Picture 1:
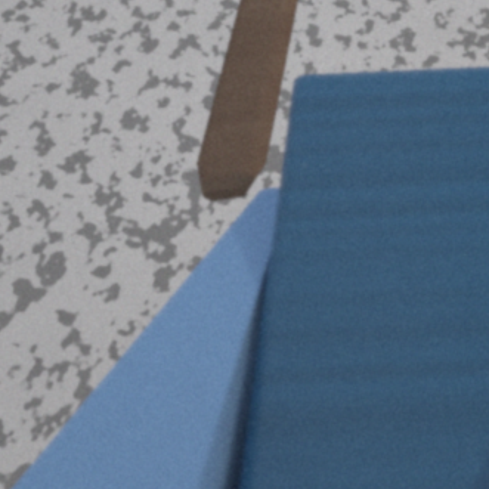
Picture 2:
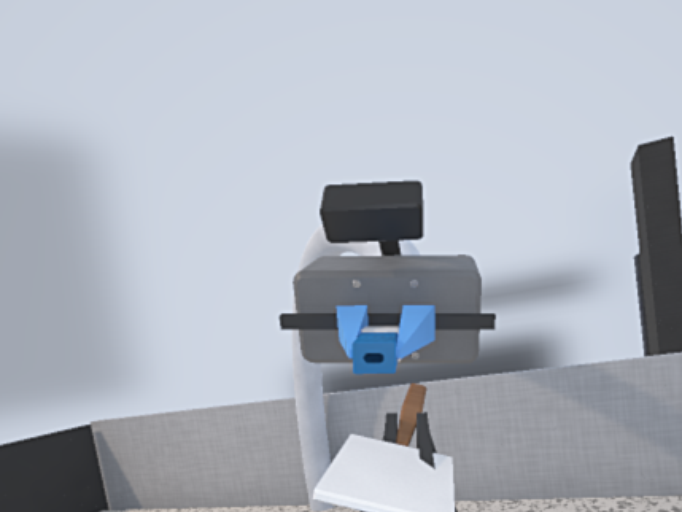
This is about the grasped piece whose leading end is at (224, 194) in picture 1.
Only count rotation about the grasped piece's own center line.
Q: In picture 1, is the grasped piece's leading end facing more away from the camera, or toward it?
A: toward
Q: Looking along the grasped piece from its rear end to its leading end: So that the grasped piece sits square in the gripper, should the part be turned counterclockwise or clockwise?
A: counterclockwise
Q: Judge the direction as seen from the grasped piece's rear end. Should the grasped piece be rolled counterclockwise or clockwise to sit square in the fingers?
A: counterclockwise
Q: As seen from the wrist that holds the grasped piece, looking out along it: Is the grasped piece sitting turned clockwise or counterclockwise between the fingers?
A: clockwise
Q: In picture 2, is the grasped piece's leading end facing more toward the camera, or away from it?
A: away
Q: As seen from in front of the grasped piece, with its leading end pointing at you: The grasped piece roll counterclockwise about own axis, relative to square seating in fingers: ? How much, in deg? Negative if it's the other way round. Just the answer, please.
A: 13
